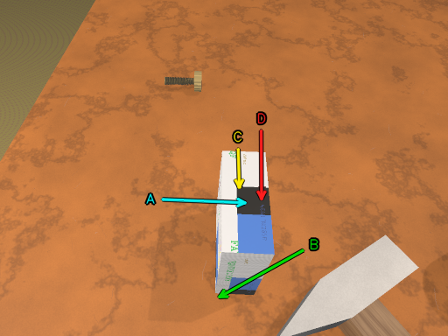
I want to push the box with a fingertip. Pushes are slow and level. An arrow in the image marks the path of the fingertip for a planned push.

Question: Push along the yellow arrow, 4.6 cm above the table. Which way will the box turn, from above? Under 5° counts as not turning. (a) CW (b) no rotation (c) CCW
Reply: b
